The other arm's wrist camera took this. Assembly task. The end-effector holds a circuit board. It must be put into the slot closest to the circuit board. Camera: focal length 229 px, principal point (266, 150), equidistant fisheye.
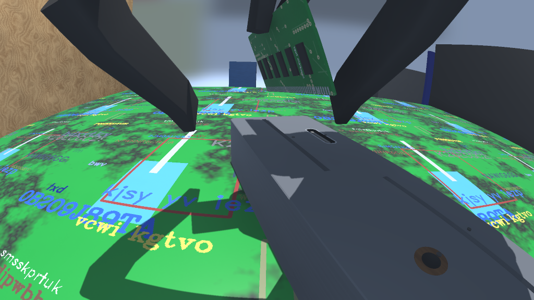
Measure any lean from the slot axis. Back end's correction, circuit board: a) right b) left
a
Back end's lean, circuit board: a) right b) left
b
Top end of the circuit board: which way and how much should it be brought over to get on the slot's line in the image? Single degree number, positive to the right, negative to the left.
21.5°
